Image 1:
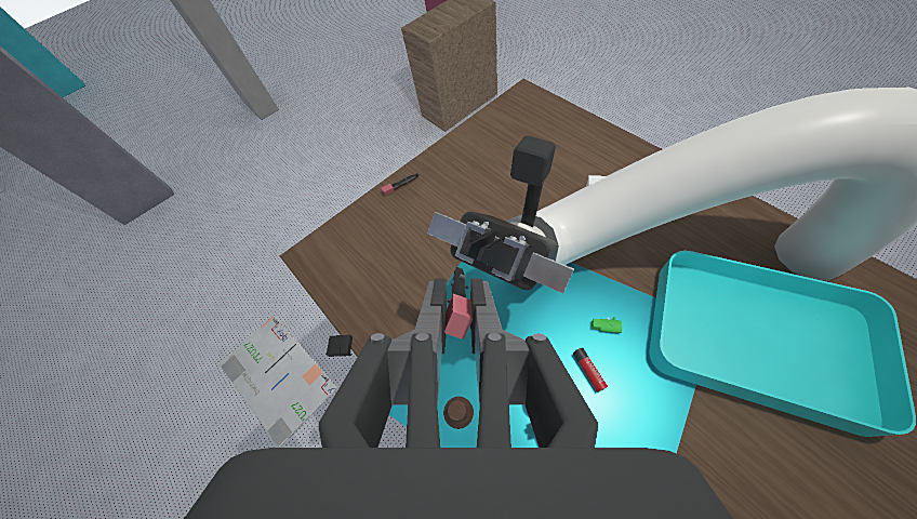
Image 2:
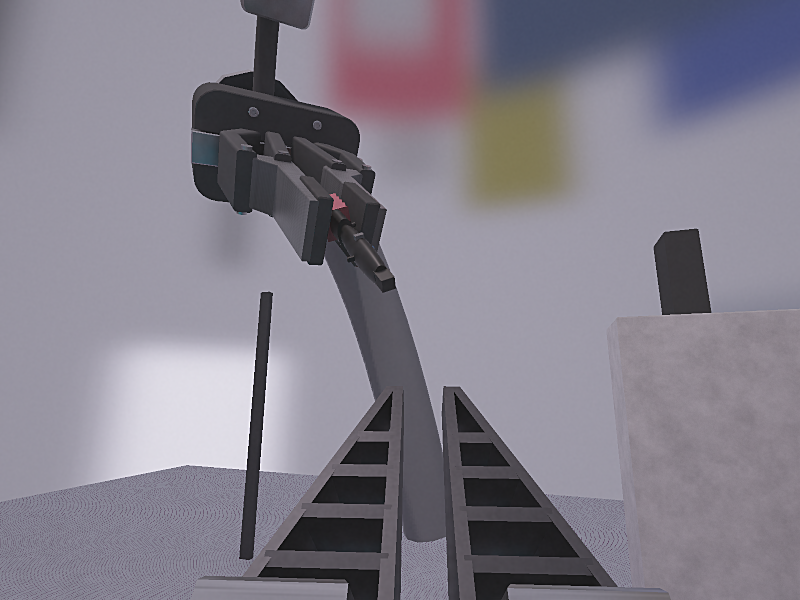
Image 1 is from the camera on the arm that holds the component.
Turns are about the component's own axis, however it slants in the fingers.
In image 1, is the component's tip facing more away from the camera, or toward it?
away
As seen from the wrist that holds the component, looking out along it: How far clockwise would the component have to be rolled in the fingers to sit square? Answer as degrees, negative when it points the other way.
-21.3
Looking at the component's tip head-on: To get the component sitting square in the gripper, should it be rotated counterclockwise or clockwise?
clockwise
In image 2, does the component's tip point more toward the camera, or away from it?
toward
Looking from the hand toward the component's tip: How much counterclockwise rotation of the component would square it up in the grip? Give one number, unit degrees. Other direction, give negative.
21.3
